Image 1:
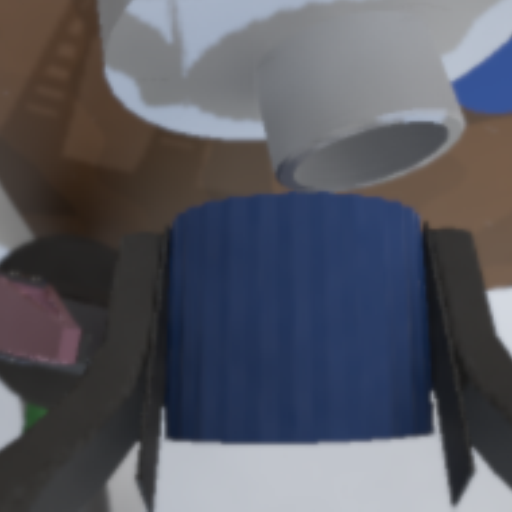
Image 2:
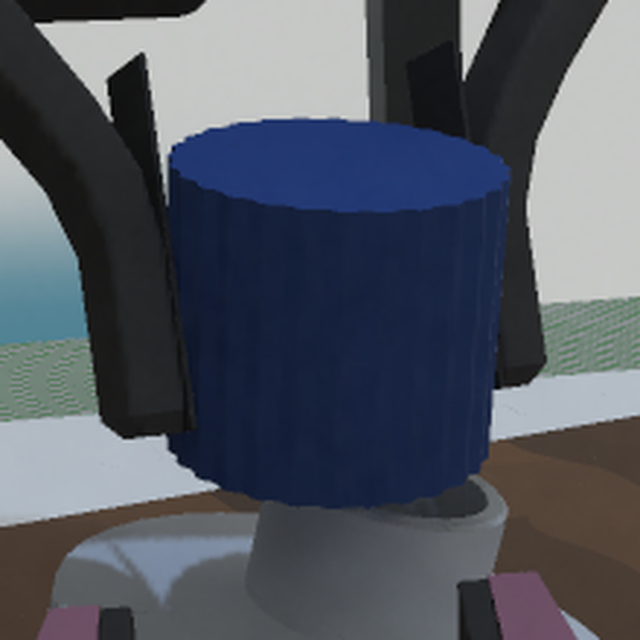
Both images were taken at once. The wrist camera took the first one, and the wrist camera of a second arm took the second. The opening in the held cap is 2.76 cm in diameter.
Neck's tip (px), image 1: (372, 157)
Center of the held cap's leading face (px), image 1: (296, 227)
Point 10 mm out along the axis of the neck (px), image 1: (393, 227)
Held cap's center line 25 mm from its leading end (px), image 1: (299, 413)
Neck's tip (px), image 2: (392, 478)
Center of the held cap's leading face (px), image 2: (328, 439)
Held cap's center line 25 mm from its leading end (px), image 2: (338, 199)
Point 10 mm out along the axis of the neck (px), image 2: (414, 390)
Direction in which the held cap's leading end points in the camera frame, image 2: [-0.06, 0.91, 0.40]
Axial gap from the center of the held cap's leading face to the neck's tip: 6 mm
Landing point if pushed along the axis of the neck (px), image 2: (315, 491)
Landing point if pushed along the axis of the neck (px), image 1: (286, 188)

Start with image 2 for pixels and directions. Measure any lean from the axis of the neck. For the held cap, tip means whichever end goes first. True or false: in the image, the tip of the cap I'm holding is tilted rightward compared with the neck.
True

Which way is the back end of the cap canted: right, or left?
It's canted left.

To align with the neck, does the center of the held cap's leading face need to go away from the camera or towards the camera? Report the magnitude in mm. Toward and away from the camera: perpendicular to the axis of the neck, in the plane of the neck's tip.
Away, 10 mm

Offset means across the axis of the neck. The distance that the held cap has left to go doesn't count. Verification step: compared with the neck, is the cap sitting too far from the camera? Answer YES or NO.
NO

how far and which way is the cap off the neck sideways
7 mm left

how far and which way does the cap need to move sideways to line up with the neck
7 mm right

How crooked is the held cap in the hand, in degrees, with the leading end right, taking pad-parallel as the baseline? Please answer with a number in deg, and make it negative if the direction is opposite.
0

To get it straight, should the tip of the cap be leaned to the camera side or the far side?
Lean it 7° to the camera side.
